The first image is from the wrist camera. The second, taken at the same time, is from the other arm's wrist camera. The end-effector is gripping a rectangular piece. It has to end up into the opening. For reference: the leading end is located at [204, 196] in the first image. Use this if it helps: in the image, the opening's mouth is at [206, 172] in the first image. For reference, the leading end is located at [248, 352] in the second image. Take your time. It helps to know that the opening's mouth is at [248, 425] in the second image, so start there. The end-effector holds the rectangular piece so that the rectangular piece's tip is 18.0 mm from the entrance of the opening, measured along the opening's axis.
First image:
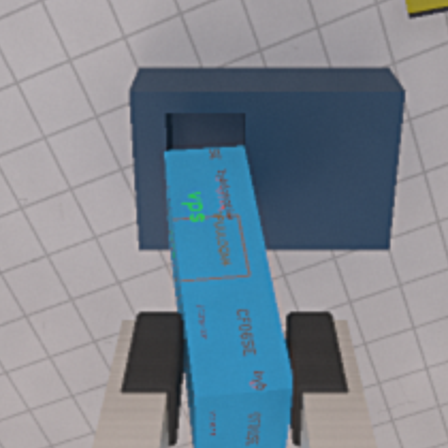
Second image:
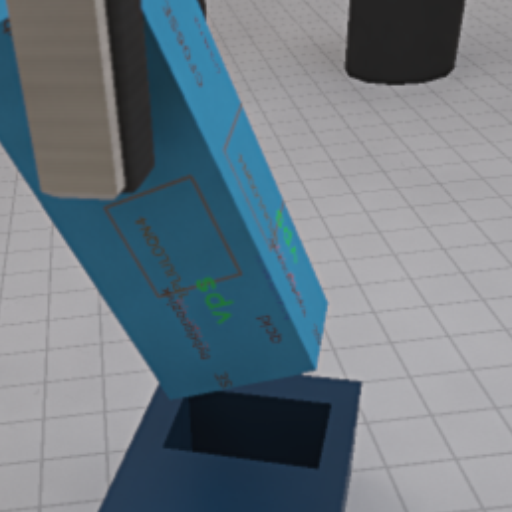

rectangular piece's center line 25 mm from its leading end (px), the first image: [216, 272]
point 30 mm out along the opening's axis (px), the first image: [202, 214]
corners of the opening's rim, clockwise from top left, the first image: [165, 112], [245, 112], [244, 227], [170, 227]
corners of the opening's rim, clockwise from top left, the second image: [187, 387], [331, 403], [318, 469], [162, 447]
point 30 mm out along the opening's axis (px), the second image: [248, 295]
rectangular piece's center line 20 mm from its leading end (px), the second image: [202, 267]
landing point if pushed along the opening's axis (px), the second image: [248, 425]
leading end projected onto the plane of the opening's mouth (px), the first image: [206, 172]
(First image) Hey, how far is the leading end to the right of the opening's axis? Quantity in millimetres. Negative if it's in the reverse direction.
0
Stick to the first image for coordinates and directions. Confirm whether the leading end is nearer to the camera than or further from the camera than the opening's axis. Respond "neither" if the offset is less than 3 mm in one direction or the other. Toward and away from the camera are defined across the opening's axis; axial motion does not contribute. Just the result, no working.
neither
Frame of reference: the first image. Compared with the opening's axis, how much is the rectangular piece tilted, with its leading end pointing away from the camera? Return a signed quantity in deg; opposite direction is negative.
-21
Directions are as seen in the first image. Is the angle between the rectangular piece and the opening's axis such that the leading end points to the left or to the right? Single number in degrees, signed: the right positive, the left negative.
-9
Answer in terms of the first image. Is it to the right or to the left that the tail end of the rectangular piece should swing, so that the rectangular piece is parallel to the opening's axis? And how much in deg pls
9 degrees left
